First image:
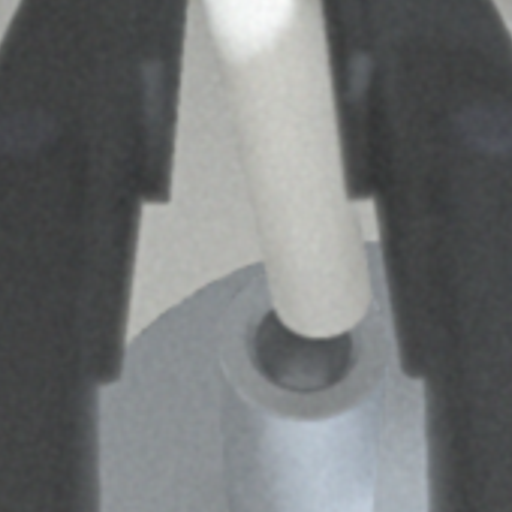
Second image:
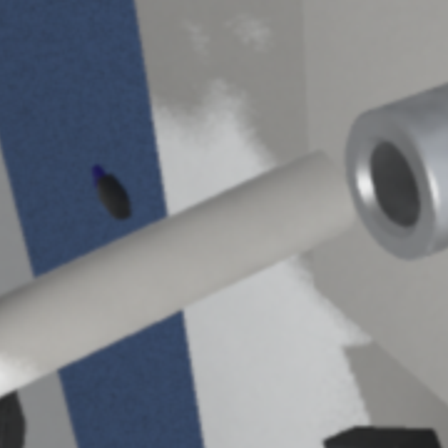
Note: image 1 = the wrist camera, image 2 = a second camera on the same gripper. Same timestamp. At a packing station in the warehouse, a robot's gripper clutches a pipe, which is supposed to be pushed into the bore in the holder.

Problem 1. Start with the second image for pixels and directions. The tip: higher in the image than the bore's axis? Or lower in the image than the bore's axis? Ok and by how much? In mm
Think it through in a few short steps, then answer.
Tip at (330, 189), bore at (387, 187)
Gap along the axis ≈ 7.7 mm
Pushed straight in, it lands at (381, 170)
Its miss has a component of 18.2 px up in the image
Scale that way ≈ 7.67 px/mm
Offset = 18.2 / 7.67 = 2.4 mm
Answer: higher, 2.4 mm

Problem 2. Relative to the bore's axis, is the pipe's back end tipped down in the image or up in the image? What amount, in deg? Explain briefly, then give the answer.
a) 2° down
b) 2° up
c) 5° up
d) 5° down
Tip at (330, 189)
30 mm back along its center line: (121, 288)
If it were straight, that would be at (119, 267)
The difference has a component of 20.5 px down in the image
At about 8.09 px/mm, that's 20.5 / 8.09 = 2.5 mm
Its back end leans asin(2.5 / 30) = 5° that way, so its tip points up in the image
Answer: d

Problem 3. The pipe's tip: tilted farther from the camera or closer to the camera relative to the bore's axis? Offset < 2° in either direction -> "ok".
closer
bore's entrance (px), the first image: (303, 337)
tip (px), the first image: (322, 294)
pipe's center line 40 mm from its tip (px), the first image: (273, 49)
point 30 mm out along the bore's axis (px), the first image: (306, 187)
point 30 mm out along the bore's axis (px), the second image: (182, 264)
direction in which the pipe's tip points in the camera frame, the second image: [0.90, -0.43, 0.10]
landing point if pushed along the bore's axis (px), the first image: (320, 329)

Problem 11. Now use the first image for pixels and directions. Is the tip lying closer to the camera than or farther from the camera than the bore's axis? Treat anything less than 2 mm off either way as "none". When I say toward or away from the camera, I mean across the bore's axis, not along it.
none

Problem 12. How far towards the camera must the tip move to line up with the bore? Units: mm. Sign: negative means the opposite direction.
1.2
